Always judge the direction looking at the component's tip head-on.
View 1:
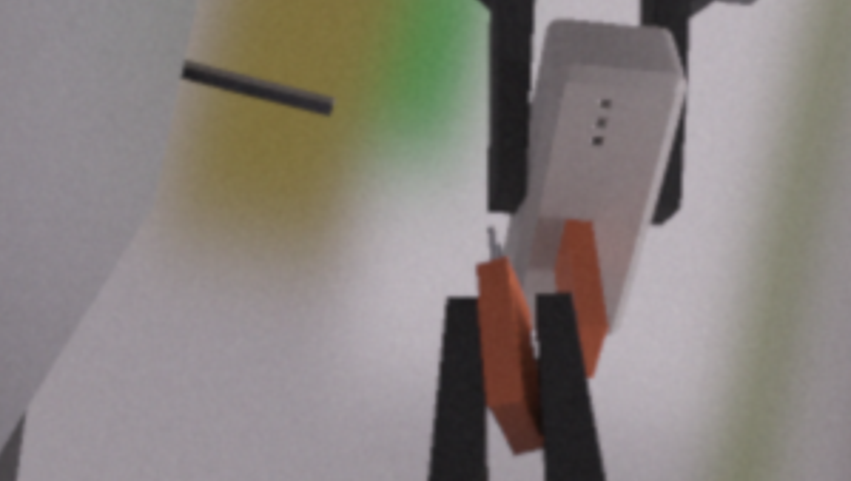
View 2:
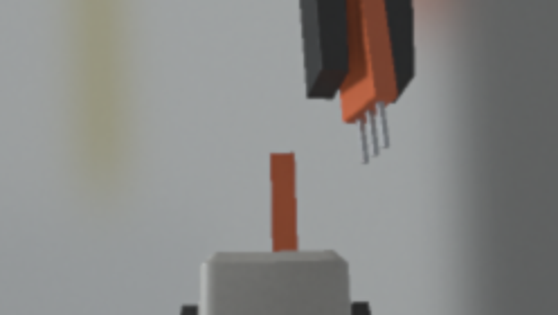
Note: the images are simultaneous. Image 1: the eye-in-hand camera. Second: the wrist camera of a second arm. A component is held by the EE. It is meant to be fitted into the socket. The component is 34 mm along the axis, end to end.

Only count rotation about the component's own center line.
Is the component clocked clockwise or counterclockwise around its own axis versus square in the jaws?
Clockwise

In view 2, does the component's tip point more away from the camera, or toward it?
Toward

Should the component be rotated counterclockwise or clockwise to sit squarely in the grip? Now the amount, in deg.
14.5° counterclockwise
